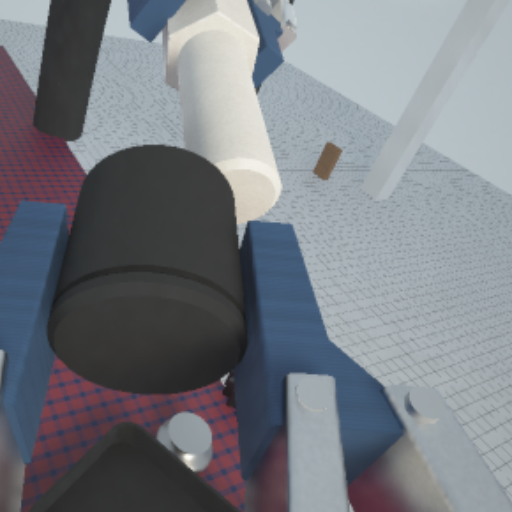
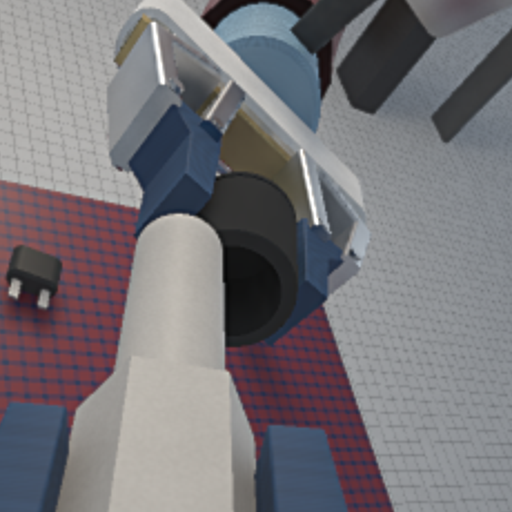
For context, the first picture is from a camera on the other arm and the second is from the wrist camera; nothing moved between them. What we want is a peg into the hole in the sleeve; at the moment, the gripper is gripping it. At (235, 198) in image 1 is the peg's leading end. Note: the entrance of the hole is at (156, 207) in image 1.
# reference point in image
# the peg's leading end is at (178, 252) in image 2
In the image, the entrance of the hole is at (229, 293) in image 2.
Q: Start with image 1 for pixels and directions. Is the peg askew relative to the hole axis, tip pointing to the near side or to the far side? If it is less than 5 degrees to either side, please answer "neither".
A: neither

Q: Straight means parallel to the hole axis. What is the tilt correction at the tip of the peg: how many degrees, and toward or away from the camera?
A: 3° toward the camera

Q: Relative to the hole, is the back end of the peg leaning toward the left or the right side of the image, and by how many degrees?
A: Toward the left side, 4 degrees

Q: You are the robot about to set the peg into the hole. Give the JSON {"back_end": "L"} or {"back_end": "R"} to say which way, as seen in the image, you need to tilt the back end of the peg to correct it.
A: {"back_end": "R"}
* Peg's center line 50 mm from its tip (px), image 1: (213, 77)
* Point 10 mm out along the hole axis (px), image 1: (158, 178)
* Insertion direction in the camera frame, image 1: [-0.05, 0.71, -0.70]
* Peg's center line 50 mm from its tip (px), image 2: (168, 390)
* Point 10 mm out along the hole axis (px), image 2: (226, 315)
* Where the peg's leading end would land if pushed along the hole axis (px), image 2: (180, 245)
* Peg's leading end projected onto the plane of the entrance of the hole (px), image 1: (236, 208)

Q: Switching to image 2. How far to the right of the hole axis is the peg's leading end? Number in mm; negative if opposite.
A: -14.0
